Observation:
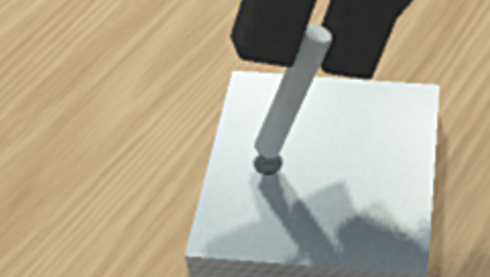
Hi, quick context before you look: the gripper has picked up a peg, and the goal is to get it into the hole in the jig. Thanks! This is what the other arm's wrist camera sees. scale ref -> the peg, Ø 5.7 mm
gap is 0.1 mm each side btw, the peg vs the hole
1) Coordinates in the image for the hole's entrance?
(268,163)
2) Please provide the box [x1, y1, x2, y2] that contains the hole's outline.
[253, 152, 282, 173]
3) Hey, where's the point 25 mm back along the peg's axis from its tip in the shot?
(309,53)
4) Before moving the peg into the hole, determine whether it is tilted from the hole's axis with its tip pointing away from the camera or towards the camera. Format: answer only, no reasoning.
towards
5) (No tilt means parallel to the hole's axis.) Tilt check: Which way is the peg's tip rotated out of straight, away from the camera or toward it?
The tip is rotated 5.7° toward the camera.
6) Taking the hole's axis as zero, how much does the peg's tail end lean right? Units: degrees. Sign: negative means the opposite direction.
23.4
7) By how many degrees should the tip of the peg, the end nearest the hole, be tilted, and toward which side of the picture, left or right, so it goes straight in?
23.4° to the right
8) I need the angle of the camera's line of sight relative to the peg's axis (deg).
51.9°
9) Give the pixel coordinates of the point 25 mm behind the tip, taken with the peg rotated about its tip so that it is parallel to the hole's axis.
(256,58)
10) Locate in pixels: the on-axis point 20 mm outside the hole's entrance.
(260,94)
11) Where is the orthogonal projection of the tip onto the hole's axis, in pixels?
(266,149)
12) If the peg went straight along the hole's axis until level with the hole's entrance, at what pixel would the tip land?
(268,162)
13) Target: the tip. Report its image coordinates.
(266,149)
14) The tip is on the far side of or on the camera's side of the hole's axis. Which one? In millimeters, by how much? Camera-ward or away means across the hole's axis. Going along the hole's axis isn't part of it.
far side, 0.1 mm
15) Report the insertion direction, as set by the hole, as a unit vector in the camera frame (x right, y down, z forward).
[-0.01, 0.64, 0.77]
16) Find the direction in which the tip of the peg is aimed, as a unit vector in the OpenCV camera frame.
[-0.39, 0.70, 0.60]
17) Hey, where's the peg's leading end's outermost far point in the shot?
(264,139)
